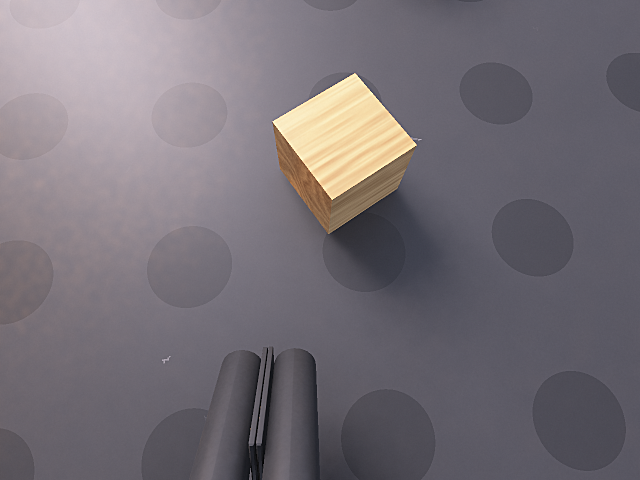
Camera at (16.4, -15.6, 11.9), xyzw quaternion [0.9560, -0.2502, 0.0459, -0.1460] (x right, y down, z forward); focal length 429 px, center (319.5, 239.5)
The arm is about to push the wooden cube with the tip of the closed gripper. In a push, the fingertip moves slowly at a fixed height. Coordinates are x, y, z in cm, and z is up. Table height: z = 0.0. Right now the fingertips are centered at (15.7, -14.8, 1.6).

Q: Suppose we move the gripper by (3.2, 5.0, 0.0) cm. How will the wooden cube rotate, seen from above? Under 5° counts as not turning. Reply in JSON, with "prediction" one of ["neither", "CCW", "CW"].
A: {"prediction": "CW"}

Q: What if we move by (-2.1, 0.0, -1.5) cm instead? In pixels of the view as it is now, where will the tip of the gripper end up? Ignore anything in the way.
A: (203, 407)
